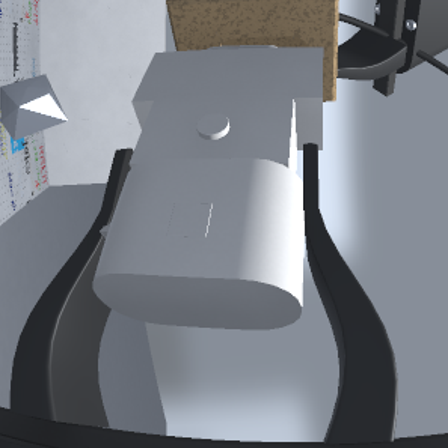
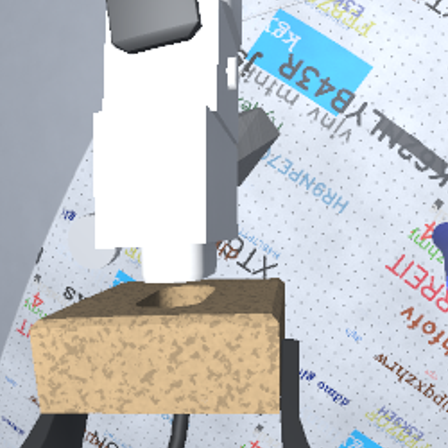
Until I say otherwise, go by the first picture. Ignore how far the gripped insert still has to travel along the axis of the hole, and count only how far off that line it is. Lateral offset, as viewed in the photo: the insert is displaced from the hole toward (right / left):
Left
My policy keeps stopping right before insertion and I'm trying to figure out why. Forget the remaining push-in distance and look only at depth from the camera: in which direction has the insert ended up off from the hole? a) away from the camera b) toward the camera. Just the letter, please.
a
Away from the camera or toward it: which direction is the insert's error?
Away from the camera.
